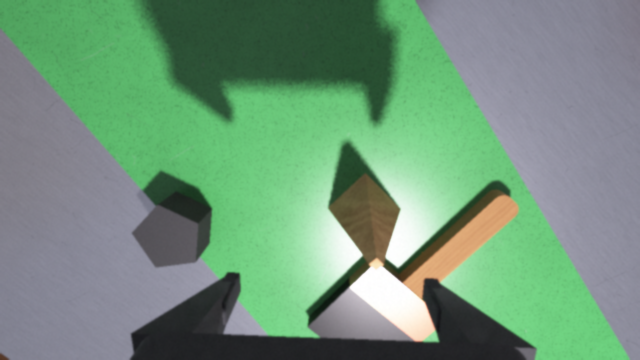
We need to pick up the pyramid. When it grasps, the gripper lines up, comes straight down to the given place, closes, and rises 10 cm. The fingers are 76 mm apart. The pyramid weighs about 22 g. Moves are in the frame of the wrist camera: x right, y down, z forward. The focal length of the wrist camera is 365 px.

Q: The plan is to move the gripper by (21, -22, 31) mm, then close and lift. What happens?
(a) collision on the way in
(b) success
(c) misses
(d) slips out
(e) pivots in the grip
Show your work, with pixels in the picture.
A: Open fingertips: (295, 221) and (446, 225)
Their height above the table: 62 mm
Way in: clear.
Between the pads: nothing. They close 5 mm to the side of it.
Answer: c

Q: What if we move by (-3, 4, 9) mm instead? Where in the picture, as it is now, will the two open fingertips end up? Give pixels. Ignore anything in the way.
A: (239, 286) and (410, 291)

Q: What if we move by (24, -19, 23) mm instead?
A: (299, 230) and (458, 234)
